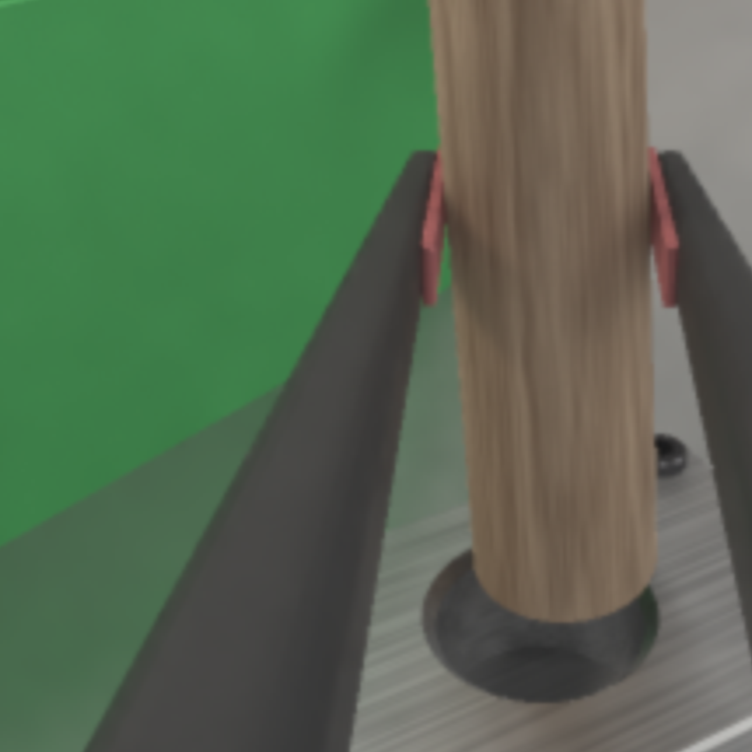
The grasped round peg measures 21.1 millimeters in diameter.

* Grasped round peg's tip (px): [565, 552]
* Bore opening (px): [540, 610]
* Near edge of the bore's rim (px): [538, 691]
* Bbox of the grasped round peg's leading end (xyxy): [474, 491, 657, 622]
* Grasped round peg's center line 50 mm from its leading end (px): [545, 156]
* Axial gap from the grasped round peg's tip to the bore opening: 1.9 mm
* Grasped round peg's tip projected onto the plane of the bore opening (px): [564, 566]
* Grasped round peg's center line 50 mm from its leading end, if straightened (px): [571, 147]

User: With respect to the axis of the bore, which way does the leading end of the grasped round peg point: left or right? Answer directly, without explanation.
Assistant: Right

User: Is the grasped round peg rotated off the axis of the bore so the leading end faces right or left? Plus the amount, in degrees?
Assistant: Right, 3 degrees

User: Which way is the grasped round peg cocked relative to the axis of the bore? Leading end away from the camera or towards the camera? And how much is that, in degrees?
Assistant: Away, 3 degrees

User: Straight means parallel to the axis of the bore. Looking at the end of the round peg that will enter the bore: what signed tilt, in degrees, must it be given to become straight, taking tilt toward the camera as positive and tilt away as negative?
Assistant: 3°

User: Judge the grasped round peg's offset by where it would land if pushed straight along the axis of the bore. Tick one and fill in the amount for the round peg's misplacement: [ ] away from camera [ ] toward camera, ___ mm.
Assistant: Away from camera, 7.2 mm

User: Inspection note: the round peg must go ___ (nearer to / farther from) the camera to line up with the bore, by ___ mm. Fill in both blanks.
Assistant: Nearer to, 7.2 mm
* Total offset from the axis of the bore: 7.6 mm
